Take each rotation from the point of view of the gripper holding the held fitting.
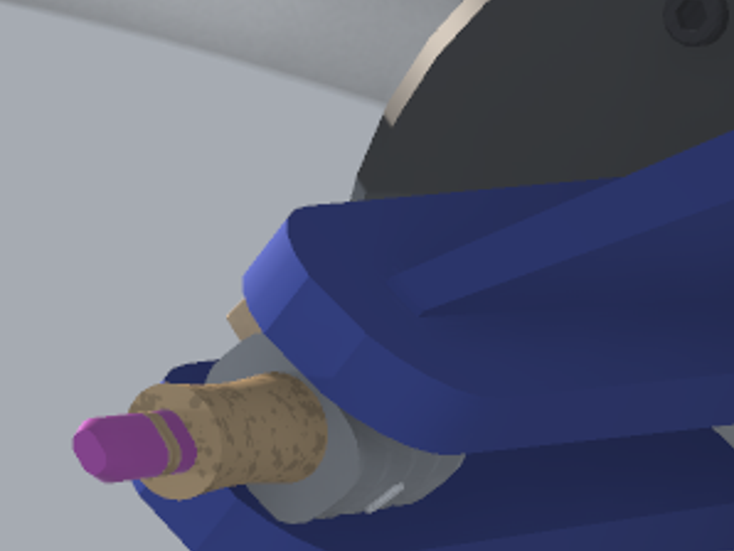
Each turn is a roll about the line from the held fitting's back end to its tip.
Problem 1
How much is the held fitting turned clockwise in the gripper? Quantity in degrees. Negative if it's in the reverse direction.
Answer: -13
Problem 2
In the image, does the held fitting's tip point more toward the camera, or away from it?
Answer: Toward
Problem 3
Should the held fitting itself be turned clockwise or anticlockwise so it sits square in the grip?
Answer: Clockwise
